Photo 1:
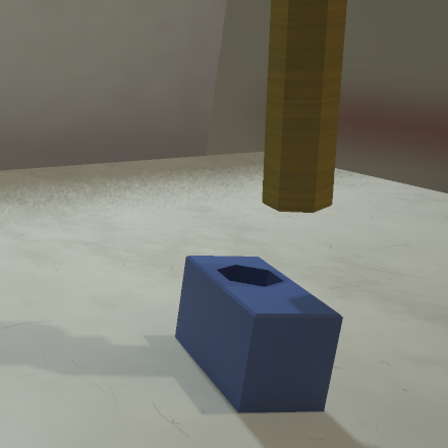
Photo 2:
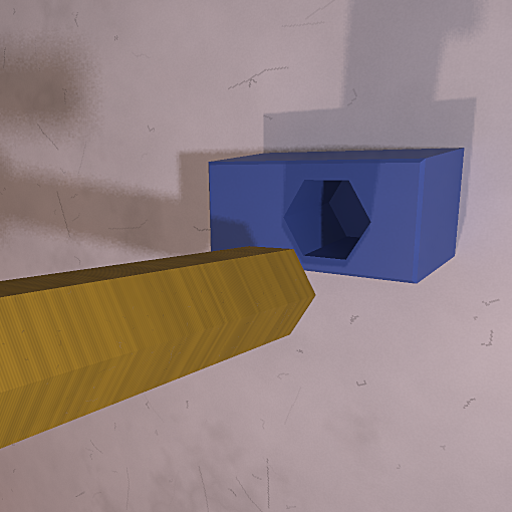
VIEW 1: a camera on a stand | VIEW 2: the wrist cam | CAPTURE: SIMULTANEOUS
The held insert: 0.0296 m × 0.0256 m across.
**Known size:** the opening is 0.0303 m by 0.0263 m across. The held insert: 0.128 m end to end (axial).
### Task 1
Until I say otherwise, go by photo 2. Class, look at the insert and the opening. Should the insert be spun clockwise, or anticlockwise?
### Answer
clockwise

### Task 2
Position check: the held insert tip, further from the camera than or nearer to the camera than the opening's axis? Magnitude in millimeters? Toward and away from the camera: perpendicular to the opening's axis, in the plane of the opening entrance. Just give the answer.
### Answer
8.6 mm further

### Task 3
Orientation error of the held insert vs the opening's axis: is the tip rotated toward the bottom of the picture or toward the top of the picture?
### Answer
down

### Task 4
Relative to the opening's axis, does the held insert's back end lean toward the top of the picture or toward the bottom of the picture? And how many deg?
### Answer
6° up

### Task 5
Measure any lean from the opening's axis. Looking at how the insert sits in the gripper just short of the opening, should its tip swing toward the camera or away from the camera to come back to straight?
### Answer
Its tip should swing 3° toward the camera.

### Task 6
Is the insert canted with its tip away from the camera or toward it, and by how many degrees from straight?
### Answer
Tip away from the camera, 3°
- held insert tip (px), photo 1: [296, 205]
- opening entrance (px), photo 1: [249, 275]
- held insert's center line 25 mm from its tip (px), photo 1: [299, 149]
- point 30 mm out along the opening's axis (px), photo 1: [260, 212]
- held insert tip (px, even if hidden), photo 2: [270, 289]
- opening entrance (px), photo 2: [325, 219]
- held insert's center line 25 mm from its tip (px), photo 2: [225, 300]
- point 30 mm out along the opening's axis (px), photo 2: [281, 235]
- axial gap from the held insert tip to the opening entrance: 34.1 mm
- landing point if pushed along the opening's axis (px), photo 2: [319, 265]
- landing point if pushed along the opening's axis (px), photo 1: [283, 276]
